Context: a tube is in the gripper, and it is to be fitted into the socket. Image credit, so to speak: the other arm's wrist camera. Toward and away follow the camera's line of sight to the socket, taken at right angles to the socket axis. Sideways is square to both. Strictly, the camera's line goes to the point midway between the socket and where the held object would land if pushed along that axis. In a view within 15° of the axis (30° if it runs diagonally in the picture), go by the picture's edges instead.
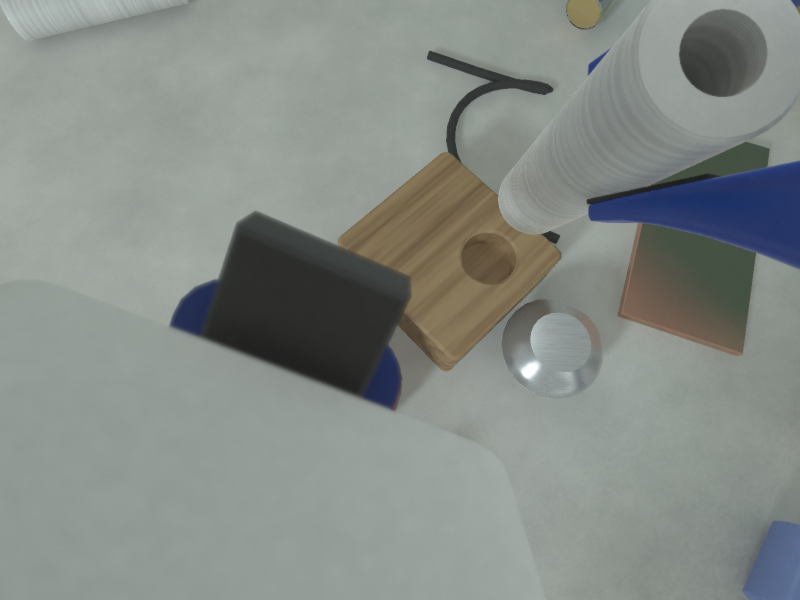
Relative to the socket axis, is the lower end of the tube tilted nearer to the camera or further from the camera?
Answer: Further

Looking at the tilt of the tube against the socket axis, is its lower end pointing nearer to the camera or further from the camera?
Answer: Further
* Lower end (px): (534, 198)
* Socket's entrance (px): (489, 256)
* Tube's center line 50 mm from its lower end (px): (582, 161)
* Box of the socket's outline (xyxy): [462, 231, 516, 282]
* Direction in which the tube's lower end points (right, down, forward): [0.01, -0.01, 1.00]
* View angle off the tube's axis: 19°
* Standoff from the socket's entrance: 60.3 mm
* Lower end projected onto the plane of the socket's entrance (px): (499, 259)
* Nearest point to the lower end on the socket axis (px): (521, 194)
